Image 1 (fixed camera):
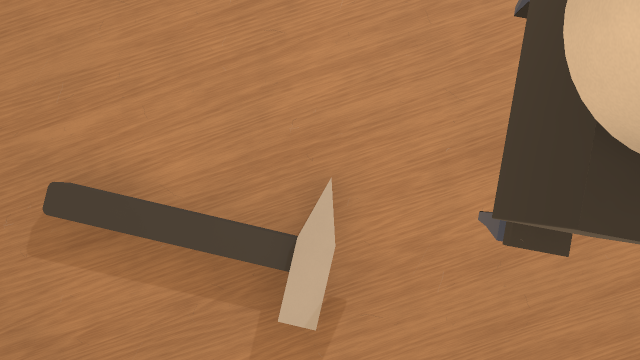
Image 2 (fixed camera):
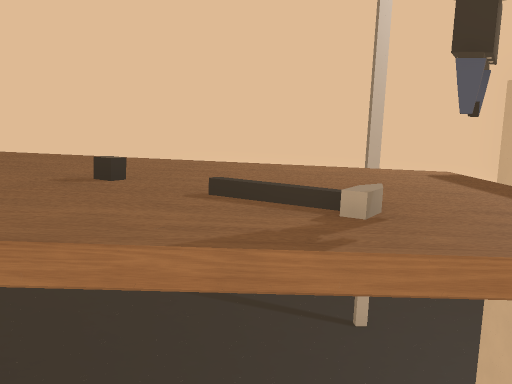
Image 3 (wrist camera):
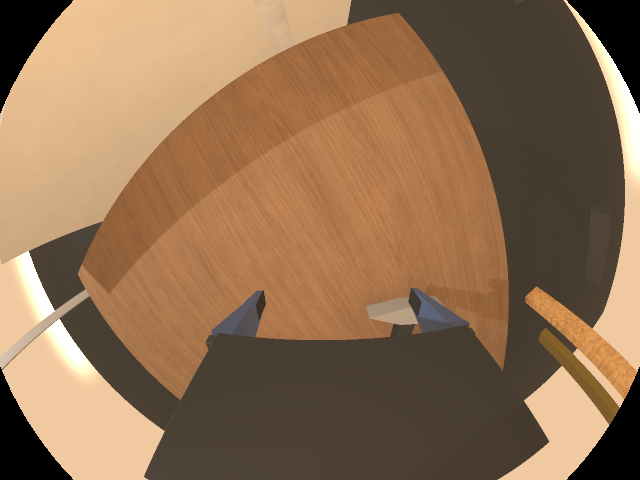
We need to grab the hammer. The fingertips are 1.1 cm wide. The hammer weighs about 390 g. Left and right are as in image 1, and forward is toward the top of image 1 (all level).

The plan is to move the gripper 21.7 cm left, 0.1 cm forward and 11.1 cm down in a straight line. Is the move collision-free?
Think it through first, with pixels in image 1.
Path of the gripper's tip: (507, 115) to (140, 139)
Height above the table: 10.0 cm to -1.0 cm
After 18.2 cm, a finger hits the hammer at (185, 212).
Answer: No.
